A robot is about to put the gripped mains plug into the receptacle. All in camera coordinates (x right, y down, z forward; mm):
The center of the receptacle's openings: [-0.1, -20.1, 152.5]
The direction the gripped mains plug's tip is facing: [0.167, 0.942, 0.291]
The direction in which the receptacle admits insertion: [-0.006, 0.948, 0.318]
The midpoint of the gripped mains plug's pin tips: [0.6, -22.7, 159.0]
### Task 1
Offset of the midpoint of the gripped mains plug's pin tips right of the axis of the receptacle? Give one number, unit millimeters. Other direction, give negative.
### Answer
1
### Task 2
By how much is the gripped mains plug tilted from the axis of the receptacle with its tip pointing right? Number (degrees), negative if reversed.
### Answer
9.9
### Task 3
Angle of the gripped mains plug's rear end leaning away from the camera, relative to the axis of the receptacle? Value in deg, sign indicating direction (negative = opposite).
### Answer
1.3
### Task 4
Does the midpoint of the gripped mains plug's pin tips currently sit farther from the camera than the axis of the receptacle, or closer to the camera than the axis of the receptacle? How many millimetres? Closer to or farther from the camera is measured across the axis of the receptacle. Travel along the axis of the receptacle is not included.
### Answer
farther, 7 mm
